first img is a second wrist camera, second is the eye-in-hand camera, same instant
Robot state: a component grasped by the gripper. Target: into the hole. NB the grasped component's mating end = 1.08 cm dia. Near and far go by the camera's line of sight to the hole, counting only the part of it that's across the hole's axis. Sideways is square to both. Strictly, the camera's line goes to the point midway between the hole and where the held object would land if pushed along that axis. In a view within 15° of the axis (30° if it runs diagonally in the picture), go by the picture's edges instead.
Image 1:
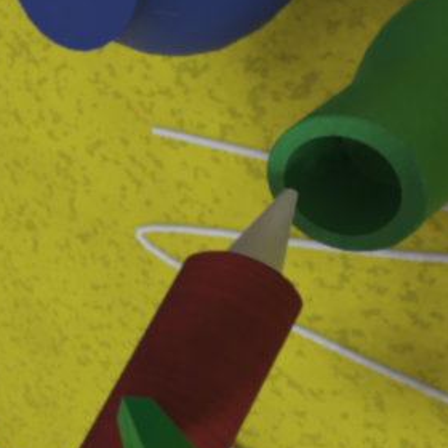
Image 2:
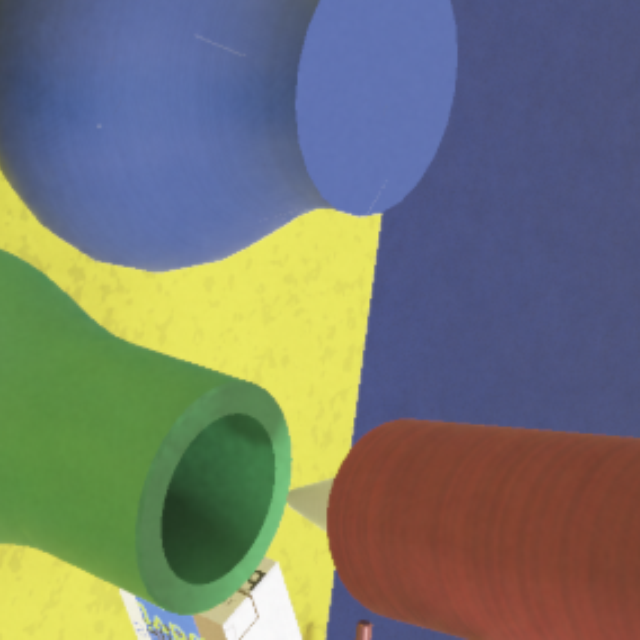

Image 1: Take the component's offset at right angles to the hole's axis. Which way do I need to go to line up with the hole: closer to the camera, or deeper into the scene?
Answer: Closer to the camera.

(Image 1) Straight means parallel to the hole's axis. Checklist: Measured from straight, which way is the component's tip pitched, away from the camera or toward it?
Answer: The tip is pitched 13° toward the camera.

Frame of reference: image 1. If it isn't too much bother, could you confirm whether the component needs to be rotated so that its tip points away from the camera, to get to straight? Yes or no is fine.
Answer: Yes
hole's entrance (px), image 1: [339, 186]
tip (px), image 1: [290, 192]
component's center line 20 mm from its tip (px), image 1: [238, 288]
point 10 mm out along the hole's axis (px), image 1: [304, 214]
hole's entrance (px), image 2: [220, 498]
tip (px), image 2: [295, 498]
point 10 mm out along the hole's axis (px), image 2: [294, 528]
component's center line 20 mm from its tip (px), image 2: [411, 518]
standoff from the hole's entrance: 6.7 mm
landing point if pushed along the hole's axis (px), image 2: [247, 480]
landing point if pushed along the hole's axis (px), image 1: [313, 175]

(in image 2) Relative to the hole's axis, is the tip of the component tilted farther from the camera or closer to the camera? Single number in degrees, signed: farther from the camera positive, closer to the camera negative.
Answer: 23
